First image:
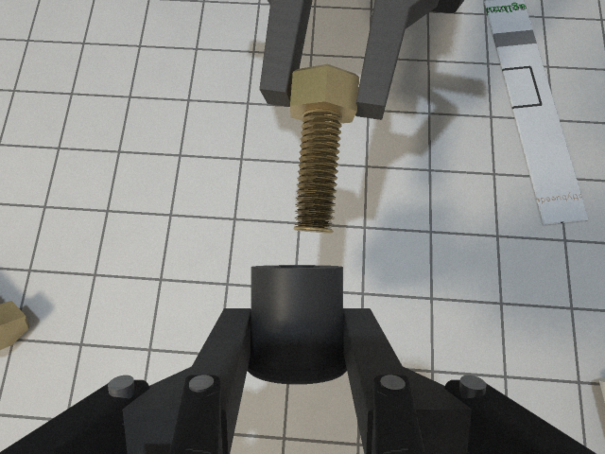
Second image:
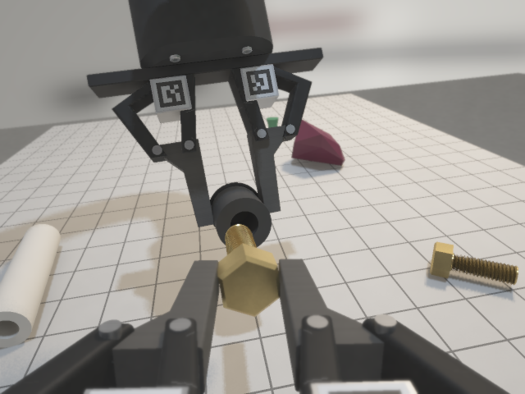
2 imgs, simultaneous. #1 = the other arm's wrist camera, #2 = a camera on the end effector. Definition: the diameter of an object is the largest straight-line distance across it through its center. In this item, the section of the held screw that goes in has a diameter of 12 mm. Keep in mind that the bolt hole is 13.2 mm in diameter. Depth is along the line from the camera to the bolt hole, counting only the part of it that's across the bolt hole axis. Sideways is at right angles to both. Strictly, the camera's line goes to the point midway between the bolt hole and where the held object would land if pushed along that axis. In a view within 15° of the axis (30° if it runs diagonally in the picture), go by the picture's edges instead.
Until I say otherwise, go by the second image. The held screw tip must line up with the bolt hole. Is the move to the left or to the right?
Right
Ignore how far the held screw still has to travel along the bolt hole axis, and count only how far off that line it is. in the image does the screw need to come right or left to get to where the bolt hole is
right
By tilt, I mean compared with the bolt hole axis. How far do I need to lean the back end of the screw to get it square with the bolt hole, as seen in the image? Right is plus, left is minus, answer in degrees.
4°
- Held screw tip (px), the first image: (313, 231)
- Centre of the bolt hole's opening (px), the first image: (297, 266)
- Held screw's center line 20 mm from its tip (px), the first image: (318, 162)
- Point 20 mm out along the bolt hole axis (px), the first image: (297, 196)
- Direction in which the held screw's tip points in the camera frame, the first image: [-0.08, 0.99, -0.06]
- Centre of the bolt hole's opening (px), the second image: (244, 225)
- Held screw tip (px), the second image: (238, 236)
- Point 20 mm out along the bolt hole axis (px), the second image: (253, 240)
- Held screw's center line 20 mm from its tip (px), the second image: (243, 255)
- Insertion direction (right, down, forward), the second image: [-0.22, -0.23, 0.95]
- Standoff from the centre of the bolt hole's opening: 10 mm
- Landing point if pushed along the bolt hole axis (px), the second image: (234, 229)
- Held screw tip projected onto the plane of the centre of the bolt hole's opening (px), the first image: (313, 266)
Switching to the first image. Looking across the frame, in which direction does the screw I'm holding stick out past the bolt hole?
To the right.
